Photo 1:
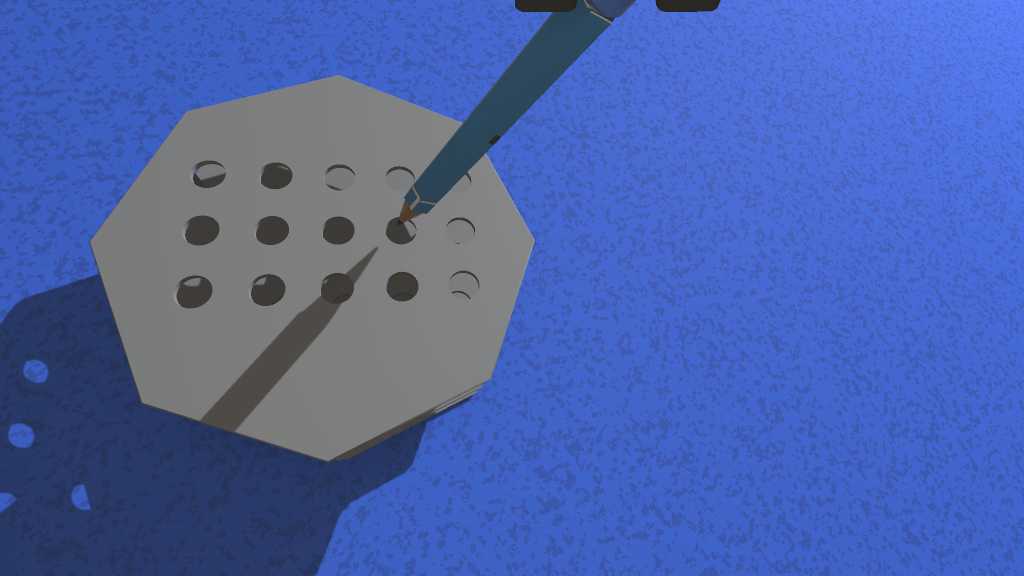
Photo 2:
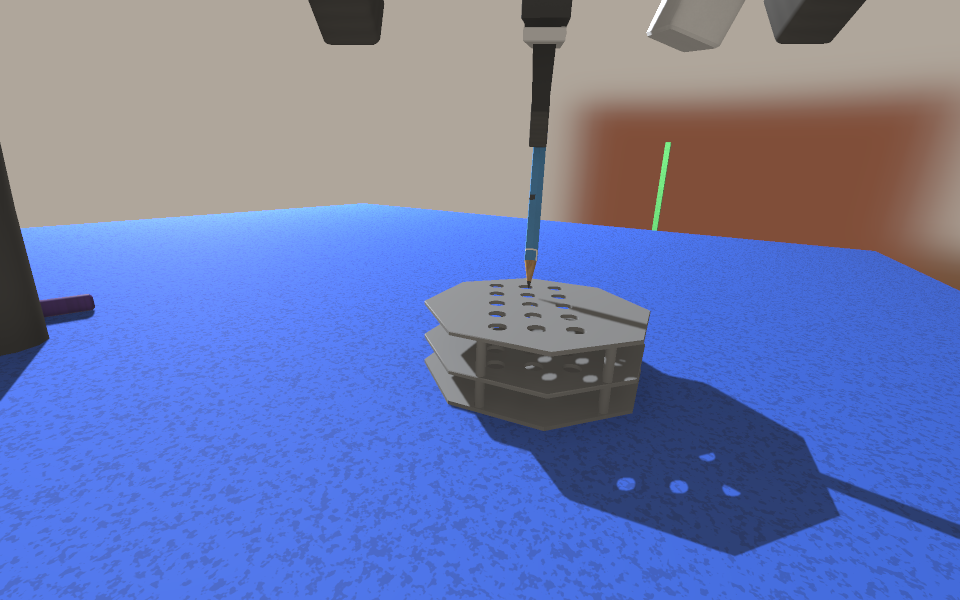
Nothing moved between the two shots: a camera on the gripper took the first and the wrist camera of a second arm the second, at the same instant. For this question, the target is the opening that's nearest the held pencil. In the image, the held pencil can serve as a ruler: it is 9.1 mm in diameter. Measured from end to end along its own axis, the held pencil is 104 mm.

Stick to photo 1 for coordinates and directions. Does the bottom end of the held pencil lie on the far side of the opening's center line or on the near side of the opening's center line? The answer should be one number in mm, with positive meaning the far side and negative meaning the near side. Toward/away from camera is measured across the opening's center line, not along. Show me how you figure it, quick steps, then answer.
Photo 1: lower end at [398, 223], opening at [401, 230]
Photo 2: lower end at [528, 288], opening at [528, 295]
Let g be the gap along the axis, d the offset away from photo 1's camera, and s the offset to the right in photo 1
s ≈ -0.7 mm
In photo 1 it looks 2.2 mm out along the axis: 0.44 g + 0.9 d = 2.2
In photo 2 it looks 4.4 mm out along the axis: 0.96 g - 0.04 d + 0.28 s = 4.4
Solving: g = 4.8 mm, d = 0.1 mm
Final answer: 0.1
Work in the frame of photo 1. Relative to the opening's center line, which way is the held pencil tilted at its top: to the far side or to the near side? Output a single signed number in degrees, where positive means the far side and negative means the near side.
-3
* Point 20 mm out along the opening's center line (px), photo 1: [399, 200]
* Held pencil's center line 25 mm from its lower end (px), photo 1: [429, 188]
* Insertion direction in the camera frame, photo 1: [-0.20, 0.33, 0.92]
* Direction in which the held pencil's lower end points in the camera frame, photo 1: [-0.54, 0.28, 0.79]
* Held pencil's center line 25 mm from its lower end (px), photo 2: [531, 249]
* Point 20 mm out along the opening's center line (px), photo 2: [530, 264]
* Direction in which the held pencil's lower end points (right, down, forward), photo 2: [-0.09, 0.99, -0.07]
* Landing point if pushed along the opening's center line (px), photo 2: [528, 295]
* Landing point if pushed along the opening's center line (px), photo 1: [398, 230]
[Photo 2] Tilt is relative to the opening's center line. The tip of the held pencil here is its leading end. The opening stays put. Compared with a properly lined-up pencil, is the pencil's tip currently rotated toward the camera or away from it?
The tip is rotated 21° toward the camera.
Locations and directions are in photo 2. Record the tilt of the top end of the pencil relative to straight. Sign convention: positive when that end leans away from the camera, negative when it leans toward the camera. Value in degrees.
21°
